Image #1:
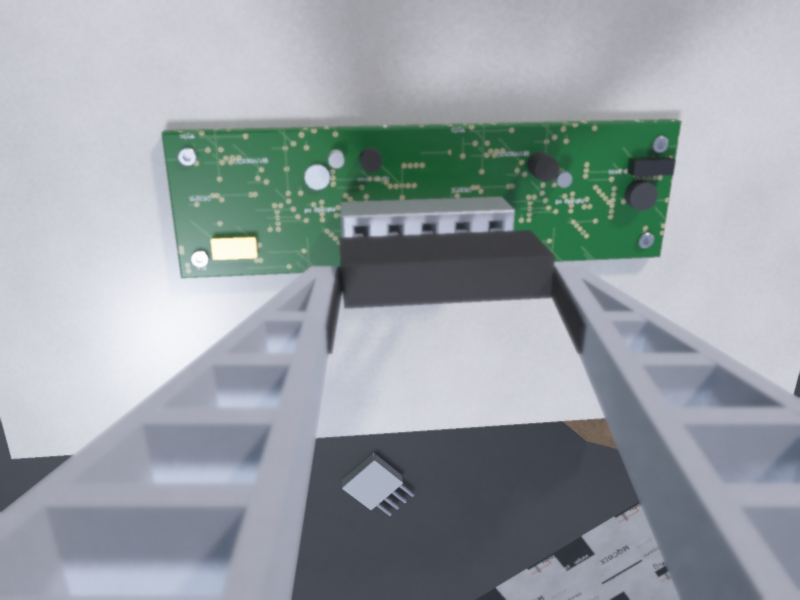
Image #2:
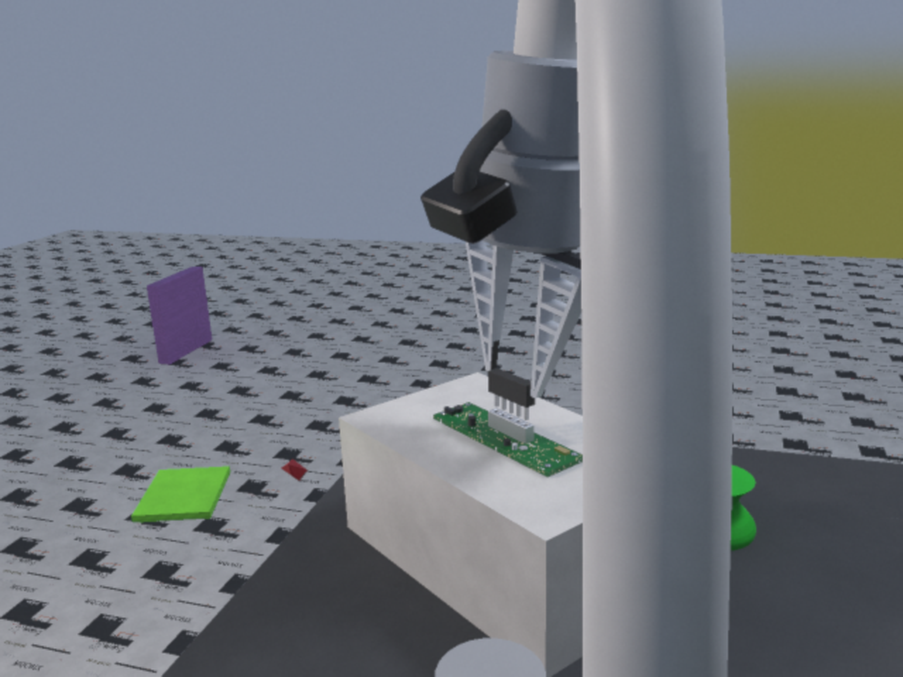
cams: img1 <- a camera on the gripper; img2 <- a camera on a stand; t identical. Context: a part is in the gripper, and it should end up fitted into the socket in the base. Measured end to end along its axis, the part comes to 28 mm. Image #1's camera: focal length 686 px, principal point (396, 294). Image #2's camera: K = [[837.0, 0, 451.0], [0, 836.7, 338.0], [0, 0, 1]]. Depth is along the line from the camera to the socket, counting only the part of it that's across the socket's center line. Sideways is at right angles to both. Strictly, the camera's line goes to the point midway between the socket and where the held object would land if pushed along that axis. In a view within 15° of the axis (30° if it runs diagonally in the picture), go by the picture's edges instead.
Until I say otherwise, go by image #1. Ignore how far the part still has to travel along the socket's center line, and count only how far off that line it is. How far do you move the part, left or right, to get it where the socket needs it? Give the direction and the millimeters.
1.1 mm right

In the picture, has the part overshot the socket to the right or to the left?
It has overshot to the left.

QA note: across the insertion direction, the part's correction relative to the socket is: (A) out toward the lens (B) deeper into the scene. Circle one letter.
B

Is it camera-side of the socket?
Yes.
